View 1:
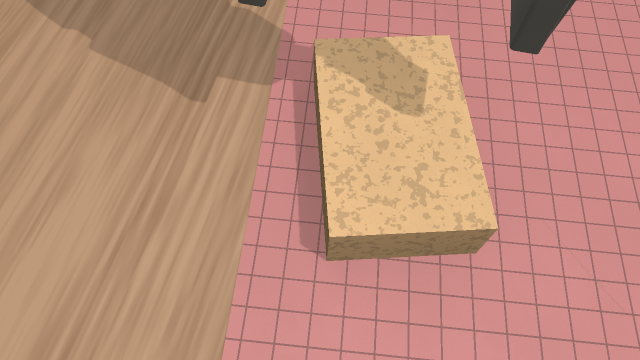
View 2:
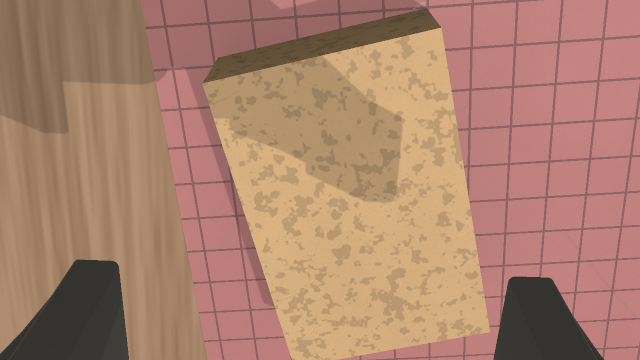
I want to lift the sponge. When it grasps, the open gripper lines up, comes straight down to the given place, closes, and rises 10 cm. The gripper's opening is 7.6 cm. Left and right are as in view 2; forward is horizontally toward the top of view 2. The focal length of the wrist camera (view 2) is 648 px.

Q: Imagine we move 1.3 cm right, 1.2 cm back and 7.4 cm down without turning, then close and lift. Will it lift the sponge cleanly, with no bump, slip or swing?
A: Yes
